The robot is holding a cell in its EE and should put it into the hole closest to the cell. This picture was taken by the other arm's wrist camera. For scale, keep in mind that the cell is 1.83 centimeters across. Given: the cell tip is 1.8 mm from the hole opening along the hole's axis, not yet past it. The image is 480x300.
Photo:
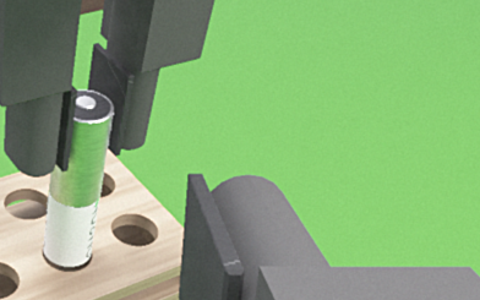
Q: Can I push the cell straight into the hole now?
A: Yes. It's lined up and straight, so guide it straight in.
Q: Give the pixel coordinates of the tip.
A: (67, 249)
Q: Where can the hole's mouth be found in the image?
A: (67, 253)
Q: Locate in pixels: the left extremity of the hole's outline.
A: (42, 250)
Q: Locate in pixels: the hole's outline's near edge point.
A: (64, 271)
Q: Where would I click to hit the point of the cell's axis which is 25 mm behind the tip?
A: (73, 199)
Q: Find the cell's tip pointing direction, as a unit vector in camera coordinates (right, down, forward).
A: [-0.09, 0.70, 0.71]
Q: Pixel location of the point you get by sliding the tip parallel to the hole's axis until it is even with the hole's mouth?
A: (66, 253)
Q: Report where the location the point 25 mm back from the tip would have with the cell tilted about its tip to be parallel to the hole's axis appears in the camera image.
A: (73, 200)
